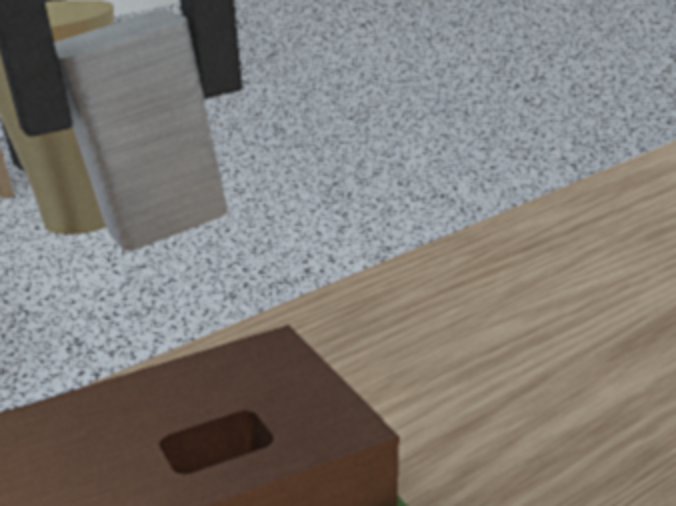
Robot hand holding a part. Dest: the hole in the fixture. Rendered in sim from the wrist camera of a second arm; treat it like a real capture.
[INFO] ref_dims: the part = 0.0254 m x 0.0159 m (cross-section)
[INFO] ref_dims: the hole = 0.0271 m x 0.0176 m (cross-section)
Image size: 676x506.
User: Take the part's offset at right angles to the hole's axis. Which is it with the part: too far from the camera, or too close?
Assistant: Too far from the camera, 11.8 mm.
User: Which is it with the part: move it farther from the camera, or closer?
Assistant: Move it closer to the camera, 11.8 mm.
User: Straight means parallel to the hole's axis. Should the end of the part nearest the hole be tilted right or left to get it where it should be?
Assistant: left
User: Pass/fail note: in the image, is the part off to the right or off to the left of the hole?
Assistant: Off to the left
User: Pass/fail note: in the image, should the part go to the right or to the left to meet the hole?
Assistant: To the right
